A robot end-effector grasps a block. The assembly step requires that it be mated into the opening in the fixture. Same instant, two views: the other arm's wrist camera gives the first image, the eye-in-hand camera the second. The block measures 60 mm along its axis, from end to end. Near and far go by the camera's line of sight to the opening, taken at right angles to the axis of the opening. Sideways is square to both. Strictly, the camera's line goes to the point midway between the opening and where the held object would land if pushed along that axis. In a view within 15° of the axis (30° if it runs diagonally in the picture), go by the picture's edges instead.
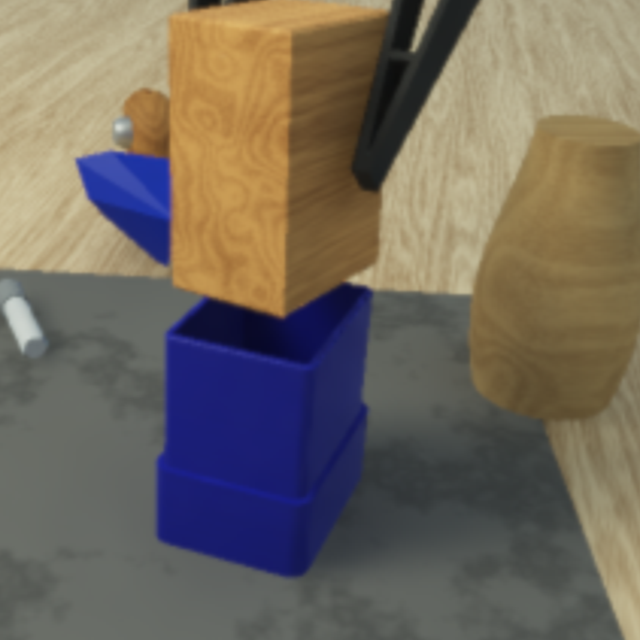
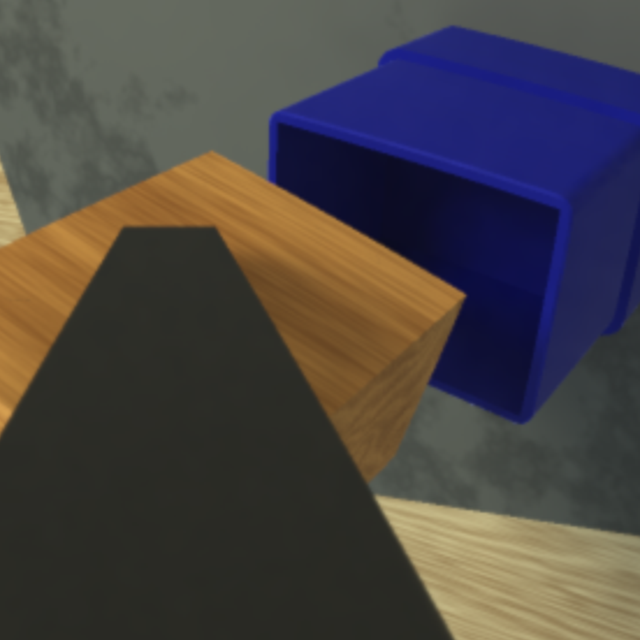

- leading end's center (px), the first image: (279, 276)
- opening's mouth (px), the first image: (274, 309)
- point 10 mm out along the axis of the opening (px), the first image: (277, 272)
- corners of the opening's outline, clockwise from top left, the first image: (171, 333), (247, 263), (367, 288), (308, 364)
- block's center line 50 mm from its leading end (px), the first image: (284, 59)
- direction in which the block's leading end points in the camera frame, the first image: [-0.04, 0.91, 0.42]
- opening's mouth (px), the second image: (399, 265)
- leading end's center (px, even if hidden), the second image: (308, 302)
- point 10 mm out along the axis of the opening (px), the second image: (364, 292)
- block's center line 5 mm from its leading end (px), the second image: (289, 315)
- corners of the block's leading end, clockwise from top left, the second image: (218, 156), (461, 294), (394, 446), (183, 309)
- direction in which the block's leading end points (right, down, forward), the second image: [0.63, -0.43, 0.65]
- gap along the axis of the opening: 12.7 mm
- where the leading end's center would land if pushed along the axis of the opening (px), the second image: (355, 269)
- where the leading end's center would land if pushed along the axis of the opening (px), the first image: (276, 324)

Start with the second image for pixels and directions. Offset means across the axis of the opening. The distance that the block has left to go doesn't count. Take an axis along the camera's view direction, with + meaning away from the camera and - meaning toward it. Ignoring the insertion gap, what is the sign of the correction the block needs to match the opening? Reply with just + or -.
-

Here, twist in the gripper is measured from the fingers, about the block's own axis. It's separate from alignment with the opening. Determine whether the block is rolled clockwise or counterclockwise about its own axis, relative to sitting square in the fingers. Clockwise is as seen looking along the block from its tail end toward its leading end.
clockwise

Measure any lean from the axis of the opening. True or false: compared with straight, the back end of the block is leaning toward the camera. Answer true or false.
true

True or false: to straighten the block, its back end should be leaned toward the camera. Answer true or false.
false

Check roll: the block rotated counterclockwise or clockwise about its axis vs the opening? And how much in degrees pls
clockwise, 12.5°

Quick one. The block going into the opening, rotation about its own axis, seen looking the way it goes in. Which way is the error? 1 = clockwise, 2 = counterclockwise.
1
